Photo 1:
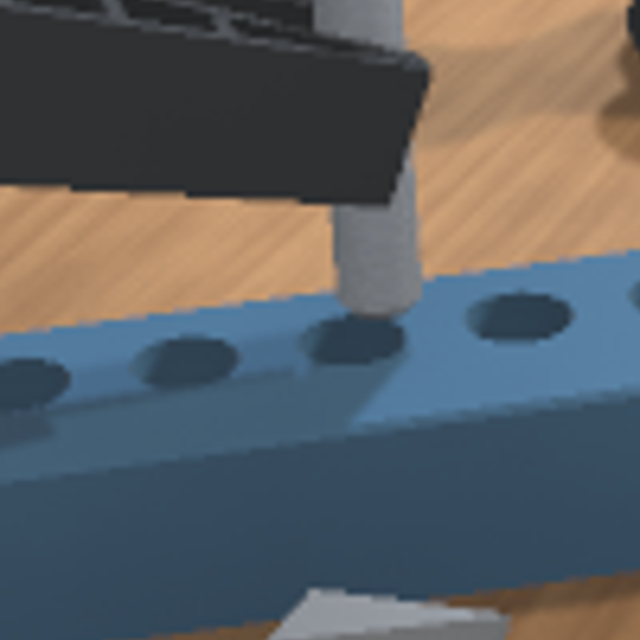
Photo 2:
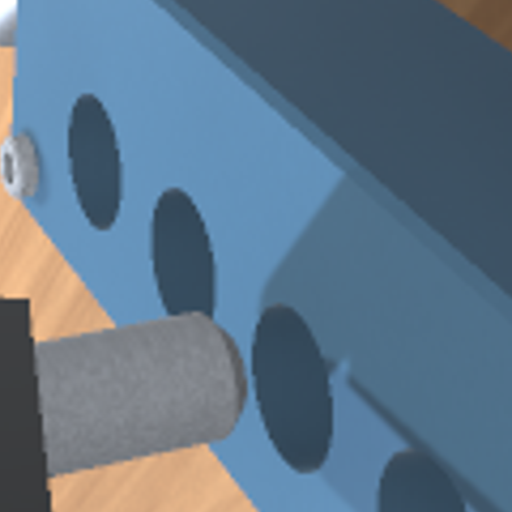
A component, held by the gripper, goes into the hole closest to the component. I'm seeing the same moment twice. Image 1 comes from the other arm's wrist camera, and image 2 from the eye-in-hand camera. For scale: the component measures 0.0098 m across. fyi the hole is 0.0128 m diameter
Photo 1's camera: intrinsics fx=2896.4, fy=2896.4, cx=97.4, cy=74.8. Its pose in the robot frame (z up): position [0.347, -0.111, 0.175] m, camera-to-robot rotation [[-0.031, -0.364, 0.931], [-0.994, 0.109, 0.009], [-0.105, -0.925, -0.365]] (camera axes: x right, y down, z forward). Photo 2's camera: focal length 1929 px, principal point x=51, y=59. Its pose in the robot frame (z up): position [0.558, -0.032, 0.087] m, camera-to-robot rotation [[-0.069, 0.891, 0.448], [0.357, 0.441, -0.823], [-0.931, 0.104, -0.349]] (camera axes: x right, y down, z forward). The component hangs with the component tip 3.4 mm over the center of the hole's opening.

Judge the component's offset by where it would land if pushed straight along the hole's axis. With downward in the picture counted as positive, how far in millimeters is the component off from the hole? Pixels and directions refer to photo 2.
-2.1 mm
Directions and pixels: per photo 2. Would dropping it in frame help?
Yes
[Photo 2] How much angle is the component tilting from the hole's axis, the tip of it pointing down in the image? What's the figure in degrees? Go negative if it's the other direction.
-1.4
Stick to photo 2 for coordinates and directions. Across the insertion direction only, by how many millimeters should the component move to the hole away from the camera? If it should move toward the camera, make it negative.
-3.0 mm
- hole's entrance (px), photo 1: x=351, y=339
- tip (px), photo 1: x=381, y=308
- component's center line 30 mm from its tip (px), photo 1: x=362, y=61
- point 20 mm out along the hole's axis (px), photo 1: x=338, y=180
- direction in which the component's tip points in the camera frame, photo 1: [0.10, 0.94, 0.33]
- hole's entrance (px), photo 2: x=290, y=388
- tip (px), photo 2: x=228, y=371
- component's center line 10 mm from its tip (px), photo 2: x=106, y=396
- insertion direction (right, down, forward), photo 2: [0.93, -0.10, 0.35]
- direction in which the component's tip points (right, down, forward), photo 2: [0.93, -0.13, 0.33]
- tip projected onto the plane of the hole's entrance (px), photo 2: x=268, y=364
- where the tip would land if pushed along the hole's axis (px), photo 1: x=383, y=334
